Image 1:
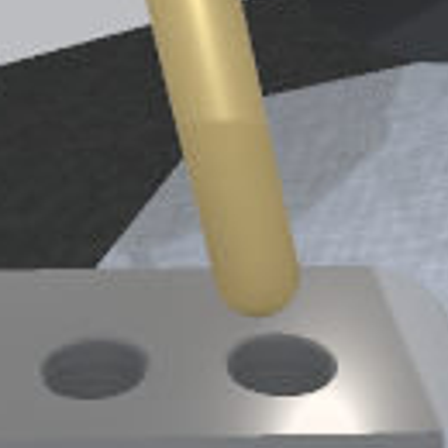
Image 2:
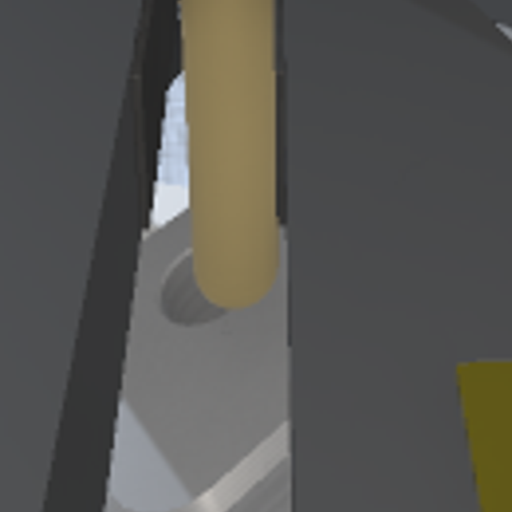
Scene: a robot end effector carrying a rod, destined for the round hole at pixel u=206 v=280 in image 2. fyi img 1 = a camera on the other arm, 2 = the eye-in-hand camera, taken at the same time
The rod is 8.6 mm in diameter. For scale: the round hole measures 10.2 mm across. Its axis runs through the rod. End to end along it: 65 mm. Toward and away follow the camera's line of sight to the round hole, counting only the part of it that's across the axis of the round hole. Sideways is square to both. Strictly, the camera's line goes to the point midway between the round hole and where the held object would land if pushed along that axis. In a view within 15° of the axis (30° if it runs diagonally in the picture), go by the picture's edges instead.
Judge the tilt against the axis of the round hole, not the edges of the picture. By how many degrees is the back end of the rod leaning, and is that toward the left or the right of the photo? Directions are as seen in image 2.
15°, toward the right.

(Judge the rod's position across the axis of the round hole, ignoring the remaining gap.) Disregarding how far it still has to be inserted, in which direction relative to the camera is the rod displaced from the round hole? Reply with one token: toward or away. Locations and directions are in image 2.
toward

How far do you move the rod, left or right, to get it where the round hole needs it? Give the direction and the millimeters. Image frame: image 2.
2 mm left

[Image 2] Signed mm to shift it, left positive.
2 mm
